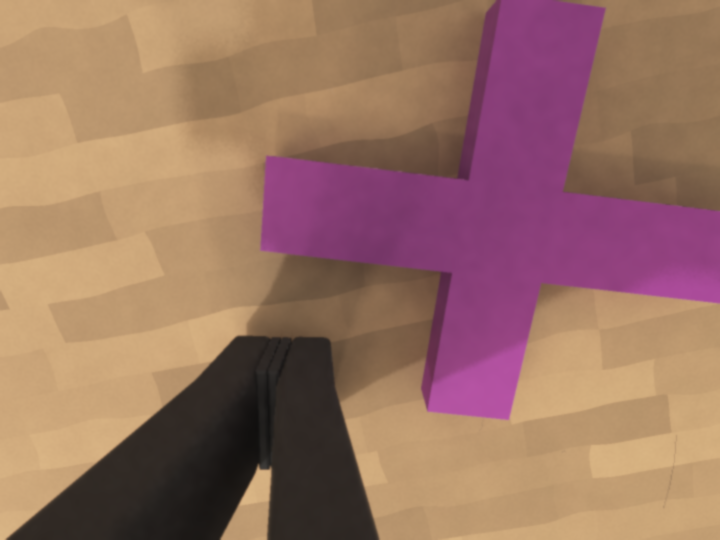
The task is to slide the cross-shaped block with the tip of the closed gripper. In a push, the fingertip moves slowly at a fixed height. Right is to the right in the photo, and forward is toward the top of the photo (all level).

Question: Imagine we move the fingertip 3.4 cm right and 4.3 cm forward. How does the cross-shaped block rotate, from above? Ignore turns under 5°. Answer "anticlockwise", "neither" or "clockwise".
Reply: clockwise
